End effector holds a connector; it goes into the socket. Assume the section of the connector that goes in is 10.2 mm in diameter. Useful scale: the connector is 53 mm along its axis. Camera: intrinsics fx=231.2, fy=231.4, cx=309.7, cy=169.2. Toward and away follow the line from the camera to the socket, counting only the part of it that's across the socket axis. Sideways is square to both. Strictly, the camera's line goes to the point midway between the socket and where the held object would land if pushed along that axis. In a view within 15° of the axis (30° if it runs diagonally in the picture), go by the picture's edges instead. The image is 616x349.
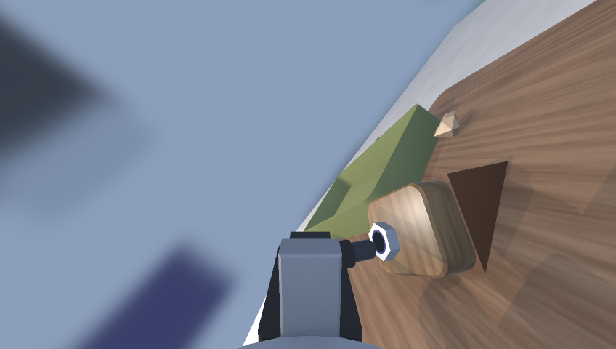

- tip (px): (372, 248)
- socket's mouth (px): (378, 241)
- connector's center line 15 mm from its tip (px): (347, 253)
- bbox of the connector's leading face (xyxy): [369, 241, 376, 255]
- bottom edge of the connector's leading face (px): (374, 255)
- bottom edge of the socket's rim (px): (381, 252)
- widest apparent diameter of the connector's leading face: 14 px
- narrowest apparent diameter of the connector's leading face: 6 px
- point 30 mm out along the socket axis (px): (326, 251)
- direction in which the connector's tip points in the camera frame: [0.96, -0.09, 0.27]
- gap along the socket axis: 2 mm
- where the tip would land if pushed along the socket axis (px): (375, 247)
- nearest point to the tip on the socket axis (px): (375, 242)

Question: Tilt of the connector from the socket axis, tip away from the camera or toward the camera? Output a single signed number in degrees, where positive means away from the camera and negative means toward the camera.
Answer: -2

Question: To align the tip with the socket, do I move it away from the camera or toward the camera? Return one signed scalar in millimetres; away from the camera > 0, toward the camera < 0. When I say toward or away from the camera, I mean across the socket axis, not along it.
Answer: -5

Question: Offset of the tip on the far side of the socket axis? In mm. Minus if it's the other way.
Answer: 5
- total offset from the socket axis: 5 mm
